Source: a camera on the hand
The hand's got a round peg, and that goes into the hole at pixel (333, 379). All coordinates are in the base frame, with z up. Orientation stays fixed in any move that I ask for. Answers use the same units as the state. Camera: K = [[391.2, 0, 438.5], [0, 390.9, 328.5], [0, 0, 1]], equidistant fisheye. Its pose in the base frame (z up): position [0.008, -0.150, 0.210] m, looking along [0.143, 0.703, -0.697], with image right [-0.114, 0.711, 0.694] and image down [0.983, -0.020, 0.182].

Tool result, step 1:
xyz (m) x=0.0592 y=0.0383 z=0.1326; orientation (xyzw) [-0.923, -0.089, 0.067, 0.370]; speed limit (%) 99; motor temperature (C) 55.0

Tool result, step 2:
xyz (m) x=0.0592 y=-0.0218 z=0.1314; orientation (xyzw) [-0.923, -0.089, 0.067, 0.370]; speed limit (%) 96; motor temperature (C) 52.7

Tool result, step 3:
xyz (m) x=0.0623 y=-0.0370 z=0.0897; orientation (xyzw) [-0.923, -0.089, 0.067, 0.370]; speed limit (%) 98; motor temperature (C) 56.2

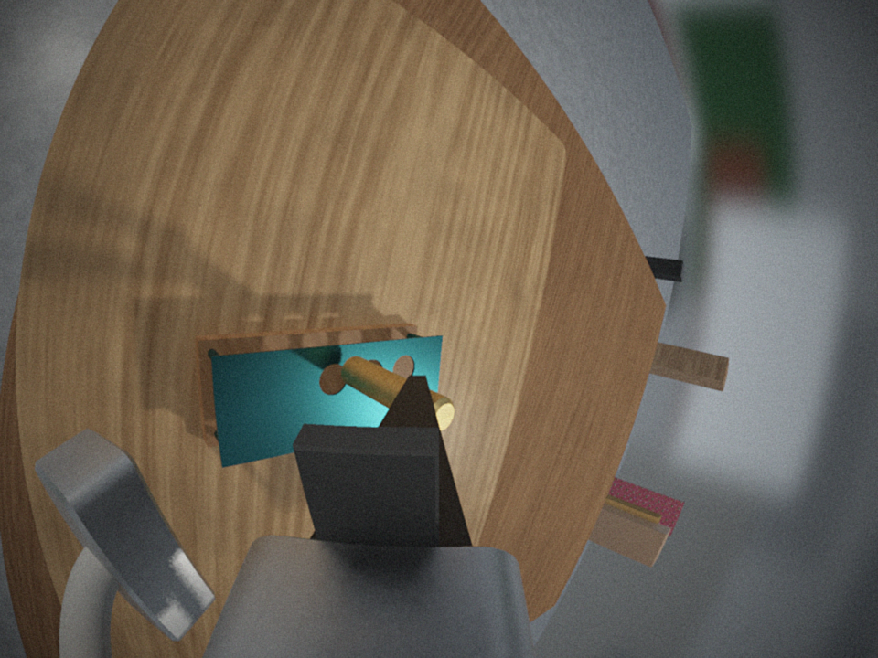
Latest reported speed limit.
98%
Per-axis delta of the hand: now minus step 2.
x=0.0031 y=-0.0152 z=-0.0417
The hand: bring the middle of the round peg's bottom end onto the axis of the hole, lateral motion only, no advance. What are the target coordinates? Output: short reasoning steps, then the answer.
Now at x=0.0623 y=-0.0370 z=0.0897
Move by x=0.0075 y=-0.0054 z=0.0000
x: 0.0623 + 0.0075 = 0.0698
y: -0.0370 - 0.0054 = -0.0424
z: 0.0897 + 0.0000 = 0.0897
Answer: x=0.0698 y=-0.0424 z=0.0897
